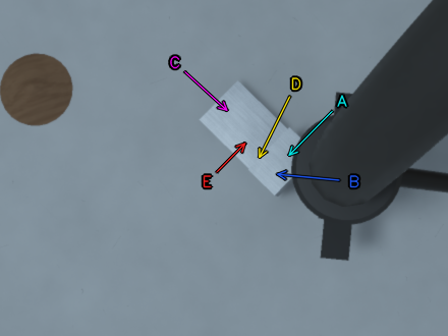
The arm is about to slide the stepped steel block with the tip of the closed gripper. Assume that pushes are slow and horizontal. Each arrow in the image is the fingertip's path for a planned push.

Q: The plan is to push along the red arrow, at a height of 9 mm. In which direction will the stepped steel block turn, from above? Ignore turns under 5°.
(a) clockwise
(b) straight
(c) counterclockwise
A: a
